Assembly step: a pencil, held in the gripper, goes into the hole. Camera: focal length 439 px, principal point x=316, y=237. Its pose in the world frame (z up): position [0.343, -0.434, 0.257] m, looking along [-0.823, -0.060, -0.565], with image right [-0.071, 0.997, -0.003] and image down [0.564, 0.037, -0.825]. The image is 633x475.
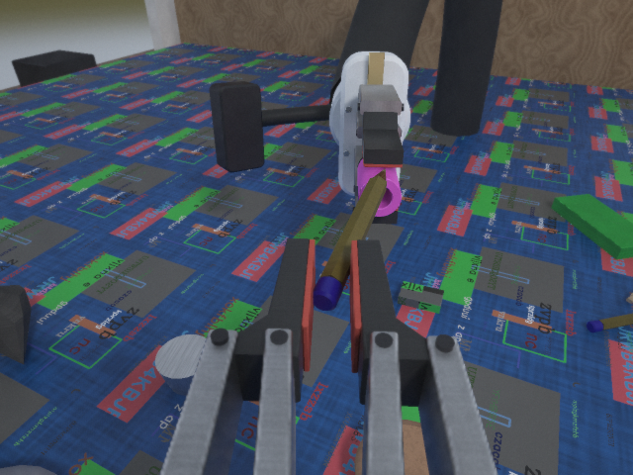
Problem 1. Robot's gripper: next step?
Swing the pencil's back end 17° right and 5° toward the camera, pivoting on its leading end. Move the pencil 0.4 cm left and 1.8 cm away from the camera. Then guide it straight in.

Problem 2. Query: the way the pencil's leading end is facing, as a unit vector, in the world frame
[-0.96, 0.27, 0.08]

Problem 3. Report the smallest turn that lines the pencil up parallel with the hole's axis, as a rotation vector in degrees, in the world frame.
[-1, -9, 16]

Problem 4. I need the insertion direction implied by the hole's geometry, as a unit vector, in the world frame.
[-1.00, 0.00, -0.07]

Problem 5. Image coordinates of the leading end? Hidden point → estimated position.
x=384, y=170

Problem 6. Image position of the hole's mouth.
x=379, y=198

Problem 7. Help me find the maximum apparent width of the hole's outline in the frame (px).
24 px

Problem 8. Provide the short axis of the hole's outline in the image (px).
22 px

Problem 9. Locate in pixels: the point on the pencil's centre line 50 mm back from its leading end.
x=354, y=233

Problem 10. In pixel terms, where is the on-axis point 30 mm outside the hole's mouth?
x=383, y=226

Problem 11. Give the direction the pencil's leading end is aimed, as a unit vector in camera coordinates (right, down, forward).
[0.34, -0.60, 0.73]

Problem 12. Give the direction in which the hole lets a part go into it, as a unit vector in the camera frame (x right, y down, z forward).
[0.07, -0.50, 0.86]

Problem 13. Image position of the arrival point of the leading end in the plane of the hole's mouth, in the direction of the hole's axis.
x=383, y=162
